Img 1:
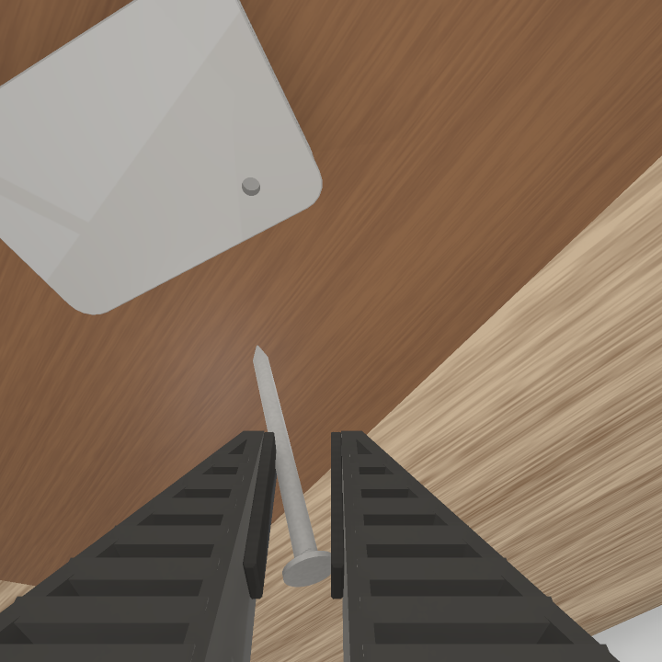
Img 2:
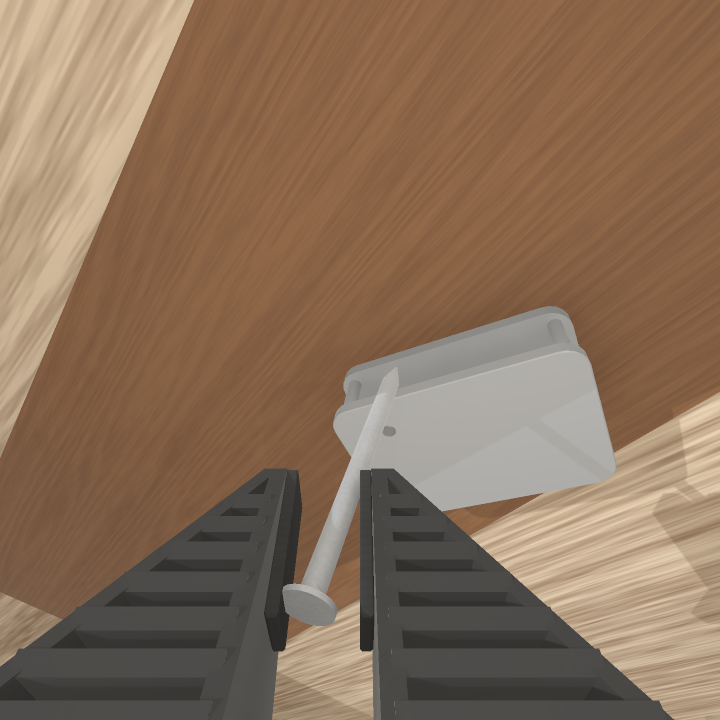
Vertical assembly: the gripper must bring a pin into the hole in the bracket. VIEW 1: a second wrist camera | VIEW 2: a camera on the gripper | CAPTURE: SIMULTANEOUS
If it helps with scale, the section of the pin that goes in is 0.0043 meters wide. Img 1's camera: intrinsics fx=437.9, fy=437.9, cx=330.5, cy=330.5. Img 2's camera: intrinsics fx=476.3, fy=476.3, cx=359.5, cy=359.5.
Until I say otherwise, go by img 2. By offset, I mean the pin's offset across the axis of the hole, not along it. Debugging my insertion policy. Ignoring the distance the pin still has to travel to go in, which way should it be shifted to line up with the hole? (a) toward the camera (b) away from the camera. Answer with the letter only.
b
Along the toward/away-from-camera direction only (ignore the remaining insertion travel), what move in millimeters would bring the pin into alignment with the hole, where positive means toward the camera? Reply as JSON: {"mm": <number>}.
{"mm": -40.9}
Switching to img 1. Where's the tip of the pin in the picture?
(257, 346)
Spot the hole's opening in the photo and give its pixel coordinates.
(251, 186)
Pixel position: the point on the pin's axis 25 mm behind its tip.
(271, 405)
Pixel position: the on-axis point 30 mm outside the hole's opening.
(248, 228)
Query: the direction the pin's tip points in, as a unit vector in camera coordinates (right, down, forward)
[-0.27, -0.56, 0.78]
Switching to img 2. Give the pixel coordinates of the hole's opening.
(388, 431)
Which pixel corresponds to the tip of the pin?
(396, 368)
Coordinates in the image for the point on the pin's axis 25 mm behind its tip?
(373, 429)
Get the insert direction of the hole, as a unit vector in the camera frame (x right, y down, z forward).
[0.13, -0.57, 0.81]
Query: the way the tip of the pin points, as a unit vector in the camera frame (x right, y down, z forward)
[0.27, -0.54, 0.79]
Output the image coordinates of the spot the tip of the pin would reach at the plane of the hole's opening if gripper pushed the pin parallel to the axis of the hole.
(400, 331)
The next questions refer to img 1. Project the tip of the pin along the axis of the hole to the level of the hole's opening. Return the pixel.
(257, 311)
